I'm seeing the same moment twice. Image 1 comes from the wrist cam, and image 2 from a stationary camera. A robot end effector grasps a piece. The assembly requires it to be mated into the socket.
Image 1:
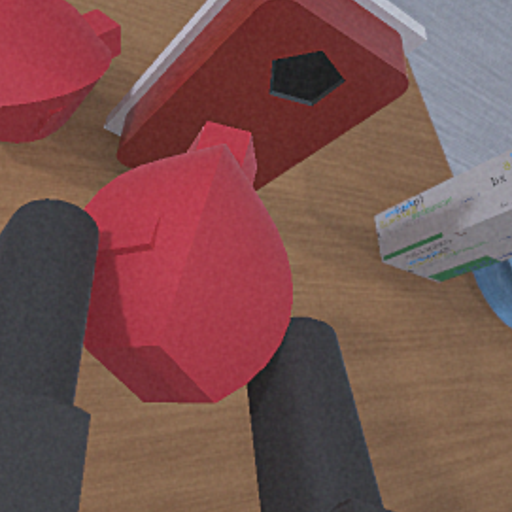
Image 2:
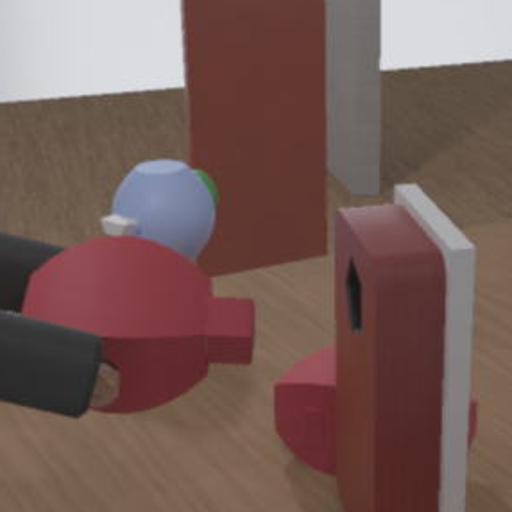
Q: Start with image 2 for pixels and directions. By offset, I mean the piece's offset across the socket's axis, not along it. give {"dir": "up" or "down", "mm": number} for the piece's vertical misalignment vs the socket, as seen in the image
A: {"dir": "down", "mm": 5}

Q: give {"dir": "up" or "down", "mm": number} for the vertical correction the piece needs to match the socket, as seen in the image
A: {"dir": "up", "mm": 5}

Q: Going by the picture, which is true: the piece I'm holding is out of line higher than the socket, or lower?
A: lower

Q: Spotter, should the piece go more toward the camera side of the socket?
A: Yes

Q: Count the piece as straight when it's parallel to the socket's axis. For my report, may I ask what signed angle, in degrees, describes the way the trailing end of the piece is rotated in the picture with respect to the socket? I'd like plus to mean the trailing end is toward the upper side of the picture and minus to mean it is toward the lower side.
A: +7°

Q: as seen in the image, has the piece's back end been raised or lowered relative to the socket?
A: it's been raised.

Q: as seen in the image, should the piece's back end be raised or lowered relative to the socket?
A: it should be lowered.

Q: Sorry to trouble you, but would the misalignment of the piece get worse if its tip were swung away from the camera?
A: No
